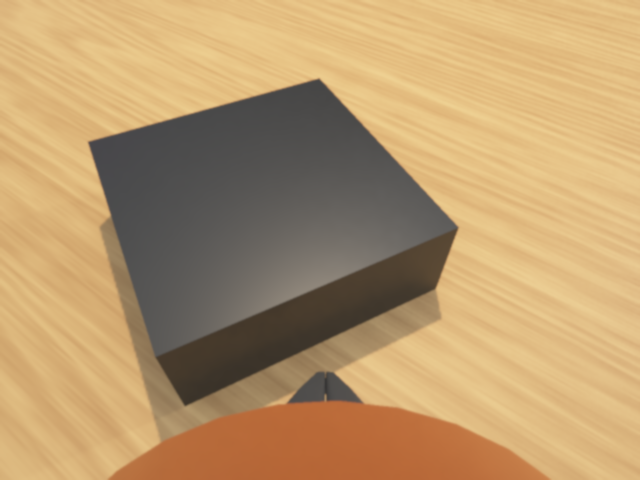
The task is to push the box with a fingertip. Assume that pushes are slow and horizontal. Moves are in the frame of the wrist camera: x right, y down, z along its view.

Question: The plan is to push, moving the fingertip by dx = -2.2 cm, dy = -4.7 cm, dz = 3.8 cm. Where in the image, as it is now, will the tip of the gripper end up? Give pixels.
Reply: [273, 243]

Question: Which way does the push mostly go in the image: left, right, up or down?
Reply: up

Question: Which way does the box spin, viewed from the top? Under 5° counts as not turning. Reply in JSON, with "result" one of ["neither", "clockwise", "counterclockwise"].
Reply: {"result": "neither"}

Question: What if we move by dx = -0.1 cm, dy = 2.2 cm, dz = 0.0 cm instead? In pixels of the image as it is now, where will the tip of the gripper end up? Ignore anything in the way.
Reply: [322, 439]
